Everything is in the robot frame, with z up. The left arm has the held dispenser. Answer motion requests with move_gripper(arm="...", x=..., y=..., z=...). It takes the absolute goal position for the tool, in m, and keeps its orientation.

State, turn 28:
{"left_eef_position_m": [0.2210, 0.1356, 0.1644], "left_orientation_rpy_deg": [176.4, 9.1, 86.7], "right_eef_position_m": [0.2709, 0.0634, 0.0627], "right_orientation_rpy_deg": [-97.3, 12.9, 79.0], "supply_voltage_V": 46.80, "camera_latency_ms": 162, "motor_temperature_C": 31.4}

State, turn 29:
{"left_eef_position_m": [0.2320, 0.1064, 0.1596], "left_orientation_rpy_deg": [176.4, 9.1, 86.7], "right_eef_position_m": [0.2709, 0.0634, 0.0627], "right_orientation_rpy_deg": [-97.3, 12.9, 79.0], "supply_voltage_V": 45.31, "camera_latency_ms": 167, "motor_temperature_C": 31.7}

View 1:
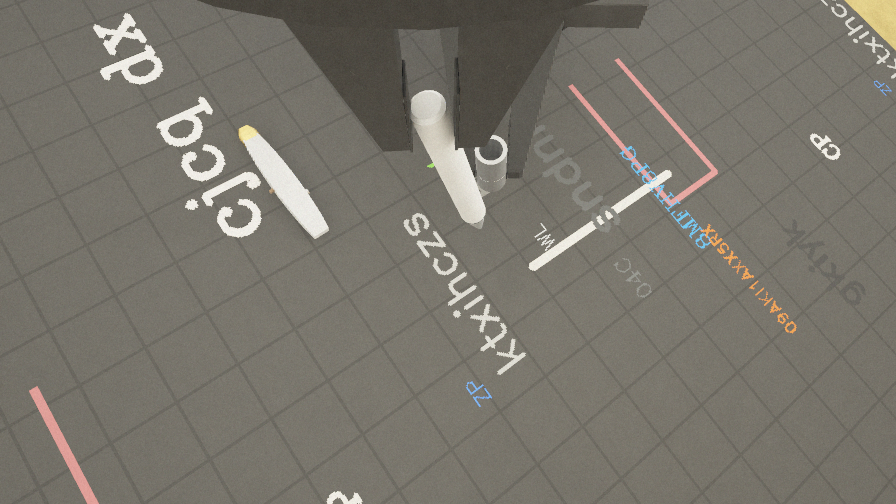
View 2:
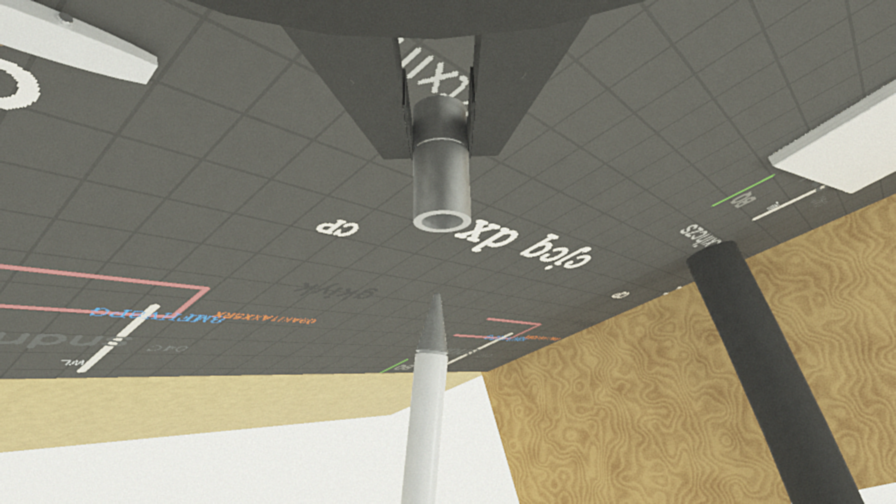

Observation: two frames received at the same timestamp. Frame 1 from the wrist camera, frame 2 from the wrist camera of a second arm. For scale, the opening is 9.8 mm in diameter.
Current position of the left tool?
[0.2320, 0.1064, 0.1596]
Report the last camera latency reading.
167 ms
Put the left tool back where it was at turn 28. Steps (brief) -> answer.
Now at [0.2320, 0.1064, 0.1596]
Move by [-0.0110, 0.0292, 0.0048]
x: 0.2320 - 0.0110 = 0.2210
y: 0.1064 + 0.0292 = 0.1356
z: 0.1596 + 0.0048 = 0.1644
So: move_gripper(arm="left", x=0.2210, y=0.1356, z=0.1644)
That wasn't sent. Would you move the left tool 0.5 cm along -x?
move_gripper(arm="left", x=0.2270, y=0.1064, z=0.1596)
